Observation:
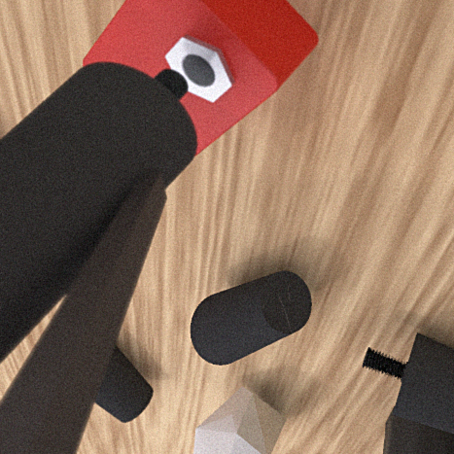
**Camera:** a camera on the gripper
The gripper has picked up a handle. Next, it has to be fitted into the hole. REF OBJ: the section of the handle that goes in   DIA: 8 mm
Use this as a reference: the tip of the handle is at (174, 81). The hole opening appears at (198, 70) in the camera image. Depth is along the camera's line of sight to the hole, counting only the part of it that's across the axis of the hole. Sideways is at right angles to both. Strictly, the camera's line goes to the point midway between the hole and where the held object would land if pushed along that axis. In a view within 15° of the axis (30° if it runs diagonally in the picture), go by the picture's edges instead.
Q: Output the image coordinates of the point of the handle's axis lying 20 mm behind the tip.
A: (122, 131)

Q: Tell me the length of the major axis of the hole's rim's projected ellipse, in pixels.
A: 38

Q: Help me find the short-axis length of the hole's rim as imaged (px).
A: 24

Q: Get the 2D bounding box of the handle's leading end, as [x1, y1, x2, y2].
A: [159, 68, 188, 95]

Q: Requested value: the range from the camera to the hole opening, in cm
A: 14.1 cm

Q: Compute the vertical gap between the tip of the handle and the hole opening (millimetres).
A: 6.0

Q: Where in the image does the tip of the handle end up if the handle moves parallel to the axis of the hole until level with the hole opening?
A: (189, 69)

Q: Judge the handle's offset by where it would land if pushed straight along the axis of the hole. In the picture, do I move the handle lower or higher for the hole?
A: Move it lower in the picture.

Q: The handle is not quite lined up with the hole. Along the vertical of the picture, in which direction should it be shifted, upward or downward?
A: Downward

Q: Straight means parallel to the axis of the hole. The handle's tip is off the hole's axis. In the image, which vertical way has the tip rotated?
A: Up

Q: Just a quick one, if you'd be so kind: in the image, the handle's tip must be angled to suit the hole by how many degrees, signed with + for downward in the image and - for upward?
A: +3°

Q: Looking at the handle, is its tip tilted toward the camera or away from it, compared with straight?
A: away

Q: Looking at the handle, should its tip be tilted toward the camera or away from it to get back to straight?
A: toward

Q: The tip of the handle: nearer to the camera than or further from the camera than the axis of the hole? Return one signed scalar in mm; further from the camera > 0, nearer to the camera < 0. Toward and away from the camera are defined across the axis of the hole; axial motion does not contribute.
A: 2.0

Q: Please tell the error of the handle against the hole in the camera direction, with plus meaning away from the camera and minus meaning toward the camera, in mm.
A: +2.0 mm
